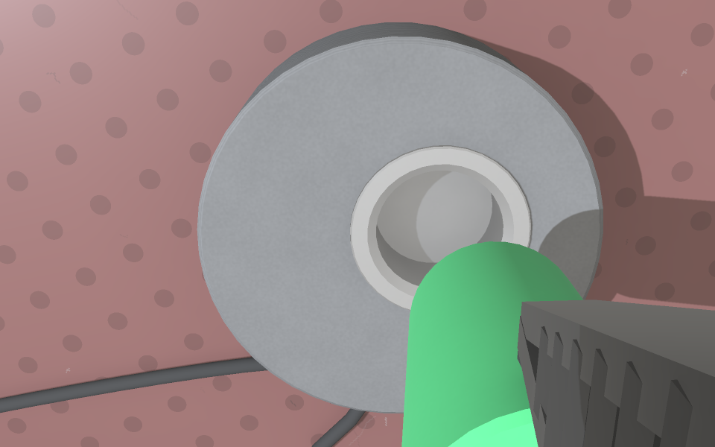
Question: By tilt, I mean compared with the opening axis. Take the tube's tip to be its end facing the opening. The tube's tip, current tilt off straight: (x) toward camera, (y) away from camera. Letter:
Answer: y
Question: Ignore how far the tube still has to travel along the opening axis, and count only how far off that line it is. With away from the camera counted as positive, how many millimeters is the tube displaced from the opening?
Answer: -0.7 mm
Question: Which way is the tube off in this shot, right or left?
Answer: It's off to the right.
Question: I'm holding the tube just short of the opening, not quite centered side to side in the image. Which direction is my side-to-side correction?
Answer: Leftward.
